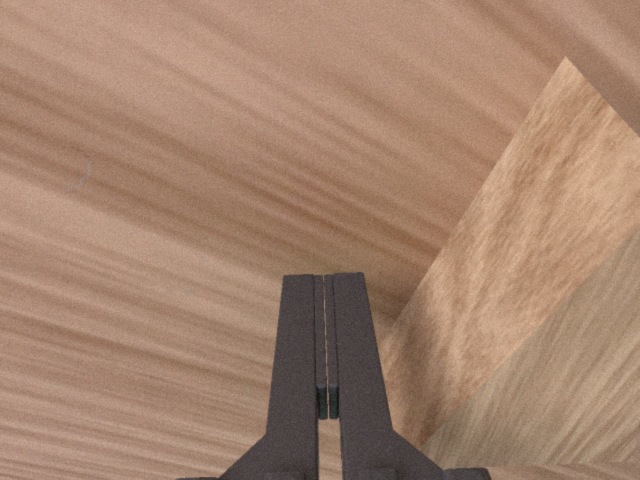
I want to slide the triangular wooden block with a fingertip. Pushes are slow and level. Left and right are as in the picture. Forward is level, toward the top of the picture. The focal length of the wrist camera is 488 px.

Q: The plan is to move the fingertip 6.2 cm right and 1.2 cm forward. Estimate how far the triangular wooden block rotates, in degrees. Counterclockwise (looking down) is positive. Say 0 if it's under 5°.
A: -43

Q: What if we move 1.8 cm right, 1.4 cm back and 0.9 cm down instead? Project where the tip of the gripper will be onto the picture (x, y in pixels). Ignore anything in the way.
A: (388, 299)
